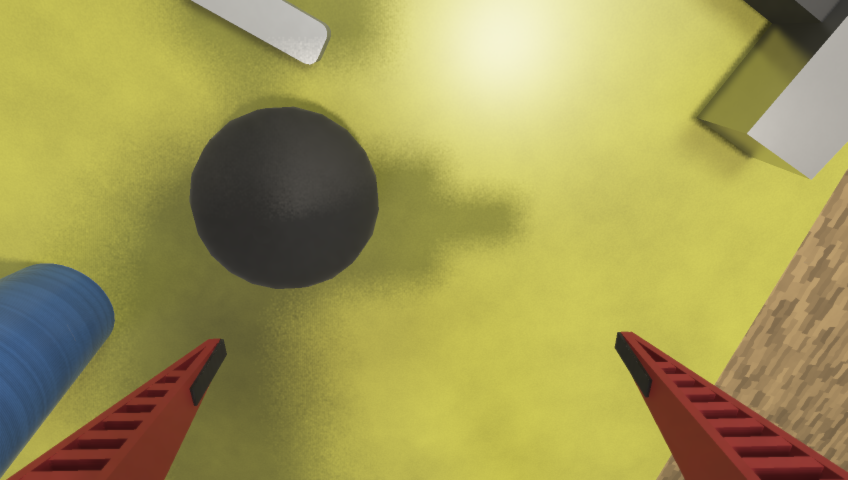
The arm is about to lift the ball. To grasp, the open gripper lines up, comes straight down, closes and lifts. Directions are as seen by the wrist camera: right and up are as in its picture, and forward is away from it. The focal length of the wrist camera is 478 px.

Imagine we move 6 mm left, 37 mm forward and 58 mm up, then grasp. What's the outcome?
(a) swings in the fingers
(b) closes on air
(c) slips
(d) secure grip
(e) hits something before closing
e
